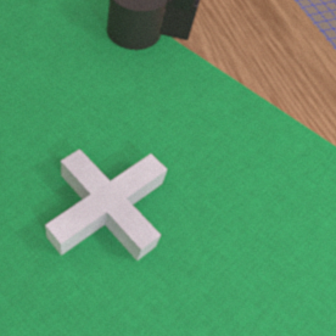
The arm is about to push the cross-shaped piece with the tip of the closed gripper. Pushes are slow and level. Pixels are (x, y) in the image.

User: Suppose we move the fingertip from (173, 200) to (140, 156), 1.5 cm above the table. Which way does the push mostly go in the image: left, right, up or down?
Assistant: up

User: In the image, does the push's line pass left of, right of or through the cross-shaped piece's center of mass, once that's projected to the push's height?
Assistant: Right of it

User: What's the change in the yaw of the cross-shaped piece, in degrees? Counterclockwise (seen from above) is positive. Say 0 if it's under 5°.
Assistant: 29
